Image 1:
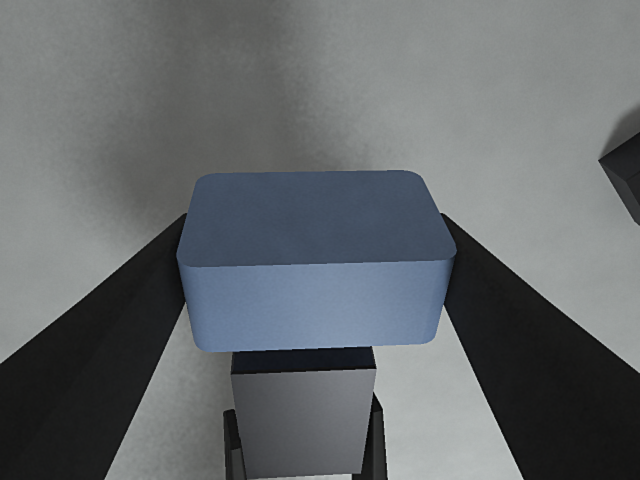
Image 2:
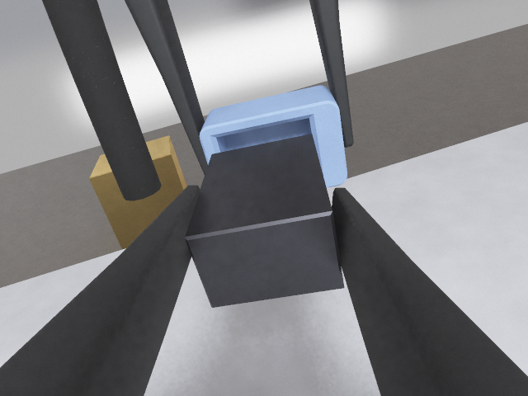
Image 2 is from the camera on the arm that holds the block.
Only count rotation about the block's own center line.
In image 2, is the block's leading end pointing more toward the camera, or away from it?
Away

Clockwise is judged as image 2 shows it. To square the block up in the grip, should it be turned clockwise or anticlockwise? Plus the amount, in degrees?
Clockwise, 13°

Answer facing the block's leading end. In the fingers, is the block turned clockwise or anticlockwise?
Clockwise

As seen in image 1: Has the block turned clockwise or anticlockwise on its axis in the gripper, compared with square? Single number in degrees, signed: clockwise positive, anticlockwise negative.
13
